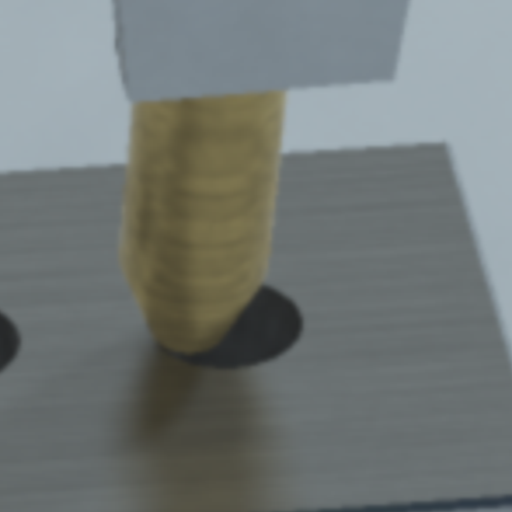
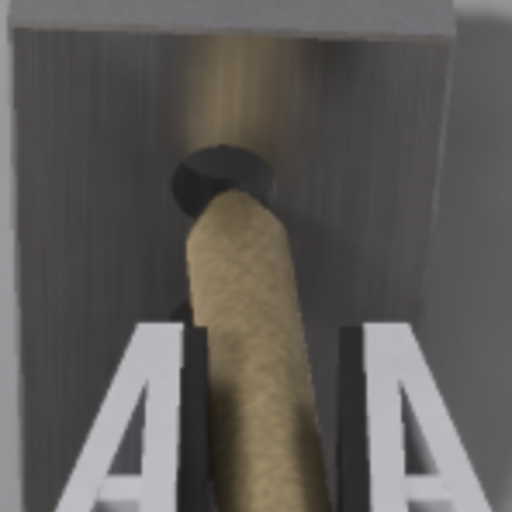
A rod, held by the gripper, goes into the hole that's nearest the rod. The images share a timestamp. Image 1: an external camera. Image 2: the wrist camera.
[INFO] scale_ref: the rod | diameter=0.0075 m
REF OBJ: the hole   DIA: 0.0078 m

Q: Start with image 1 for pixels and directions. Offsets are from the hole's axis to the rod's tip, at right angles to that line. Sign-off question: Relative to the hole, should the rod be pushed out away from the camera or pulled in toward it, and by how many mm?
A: Out away from the camera, 0.9 mm
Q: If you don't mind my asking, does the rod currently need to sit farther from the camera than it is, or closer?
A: farther
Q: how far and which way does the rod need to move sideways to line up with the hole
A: 2.0 mm right
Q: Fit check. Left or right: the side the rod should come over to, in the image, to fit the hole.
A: Right
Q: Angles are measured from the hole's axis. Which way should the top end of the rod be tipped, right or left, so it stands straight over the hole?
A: It should be tipped left.
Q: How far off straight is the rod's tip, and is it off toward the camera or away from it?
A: 4.5°, away from the camera
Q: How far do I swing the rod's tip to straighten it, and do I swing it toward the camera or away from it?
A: 4.5°, toward the camera
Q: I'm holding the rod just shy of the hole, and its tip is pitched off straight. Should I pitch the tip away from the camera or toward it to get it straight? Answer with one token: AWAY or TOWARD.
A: TOWARD
